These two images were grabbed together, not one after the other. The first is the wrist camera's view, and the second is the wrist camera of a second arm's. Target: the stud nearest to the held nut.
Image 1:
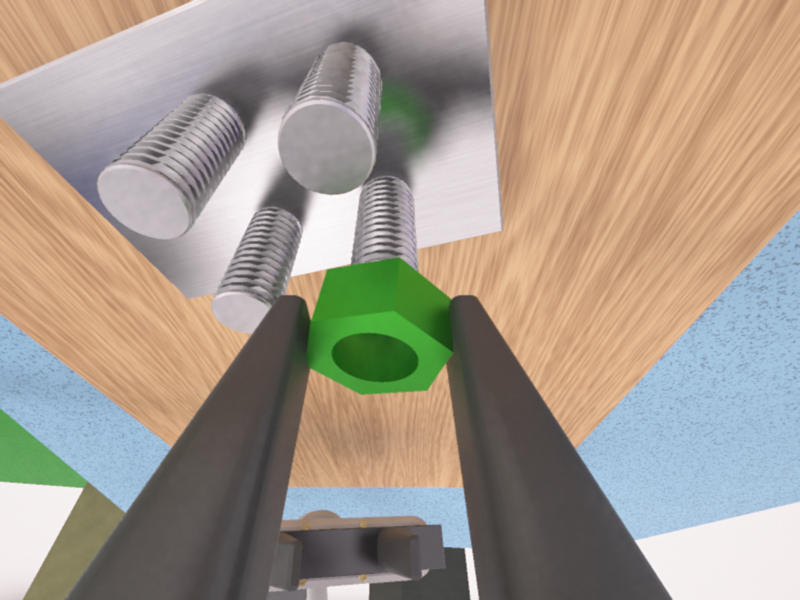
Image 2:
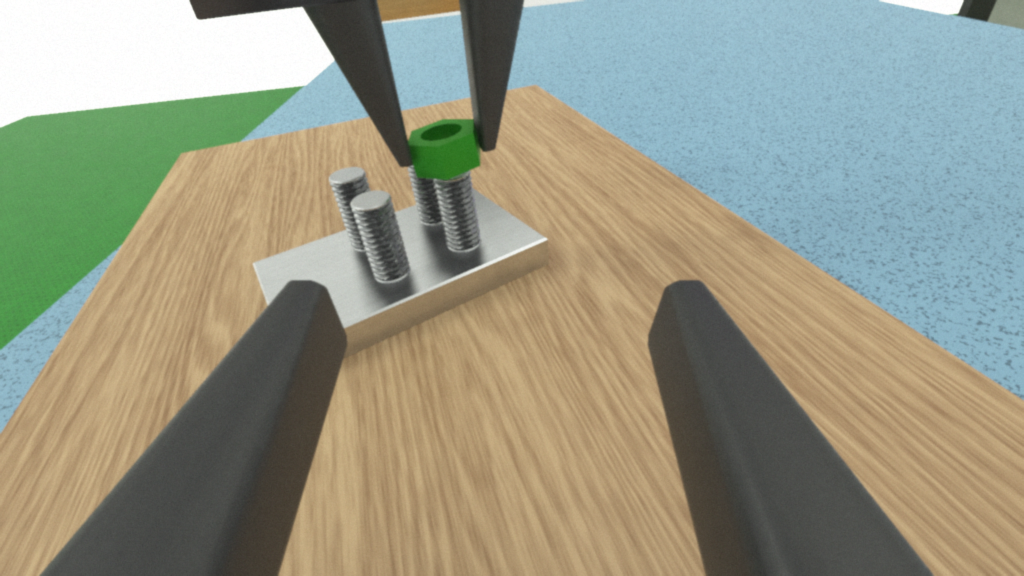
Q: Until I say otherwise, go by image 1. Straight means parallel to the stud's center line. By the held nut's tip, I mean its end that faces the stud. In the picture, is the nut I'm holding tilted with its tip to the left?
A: No
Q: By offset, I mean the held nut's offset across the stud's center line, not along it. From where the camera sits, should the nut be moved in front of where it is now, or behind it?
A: in front
